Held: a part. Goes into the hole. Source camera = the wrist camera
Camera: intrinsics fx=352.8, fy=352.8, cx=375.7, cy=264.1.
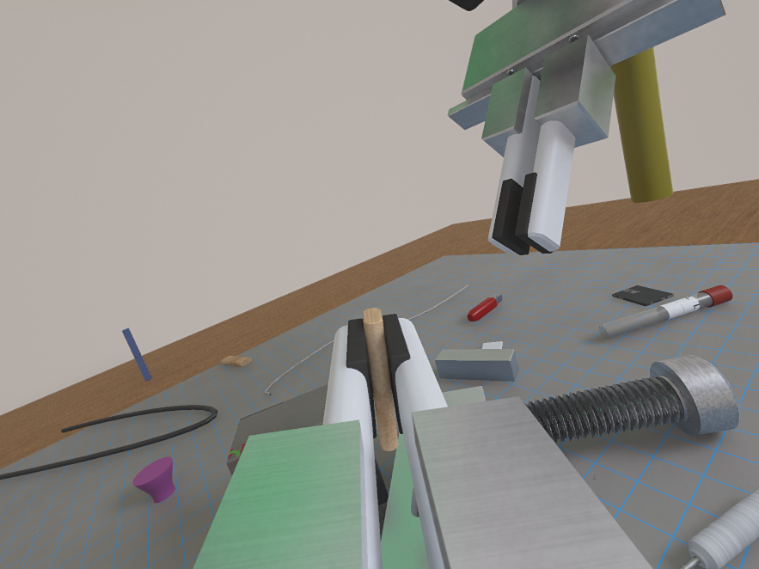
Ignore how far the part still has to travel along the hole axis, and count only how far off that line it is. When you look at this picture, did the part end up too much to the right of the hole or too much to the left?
left

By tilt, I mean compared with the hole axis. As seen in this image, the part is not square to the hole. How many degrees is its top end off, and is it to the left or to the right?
10 degrees, to the right

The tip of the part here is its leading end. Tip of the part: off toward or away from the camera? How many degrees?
Away, 4°

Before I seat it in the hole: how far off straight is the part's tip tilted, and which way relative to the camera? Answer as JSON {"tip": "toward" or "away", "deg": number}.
{"tip": "away", "deg": 4}

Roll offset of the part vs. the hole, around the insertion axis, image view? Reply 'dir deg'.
ccw 14

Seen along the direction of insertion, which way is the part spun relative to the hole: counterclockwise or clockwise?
It's spun counterclockwise.
